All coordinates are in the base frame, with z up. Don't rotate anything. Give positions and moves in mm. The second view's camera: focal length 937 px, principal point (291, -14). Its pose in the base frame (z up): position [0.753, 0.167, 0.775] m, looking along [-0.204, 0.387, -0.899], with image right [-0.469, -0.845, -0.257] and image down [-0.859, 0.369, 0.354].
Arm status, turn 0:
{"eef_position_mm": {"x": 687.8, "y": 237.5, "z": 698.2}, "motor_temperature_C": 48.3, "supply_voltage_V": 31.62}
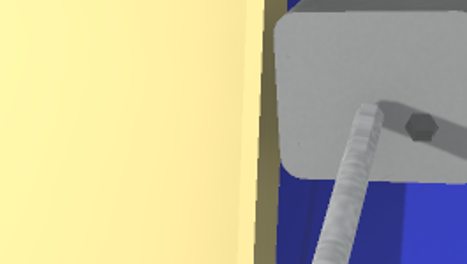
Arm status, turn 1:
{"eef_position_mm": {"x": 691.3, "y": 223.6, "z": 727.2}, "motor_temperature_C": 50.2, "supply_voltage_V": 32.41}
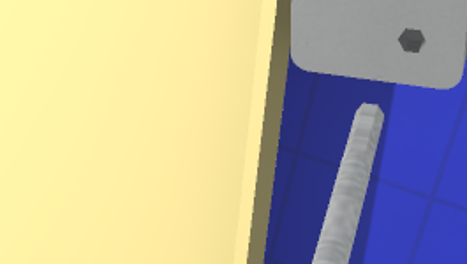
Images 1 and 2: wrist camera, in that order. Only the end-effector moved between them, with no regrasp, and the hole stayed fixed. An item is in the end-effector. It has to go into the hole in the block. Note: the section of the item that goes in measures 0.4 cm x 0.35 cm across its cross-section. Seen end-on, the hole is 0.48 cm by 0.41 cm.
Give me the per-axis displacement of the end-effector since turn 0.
{"x": 3.5, "y": -13.9, "z": 29.0}
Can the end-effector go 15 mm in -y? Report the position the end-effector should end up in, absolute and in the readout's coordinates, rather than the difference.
{"x": 691.3, "y": 208.6, "z": 727.2}
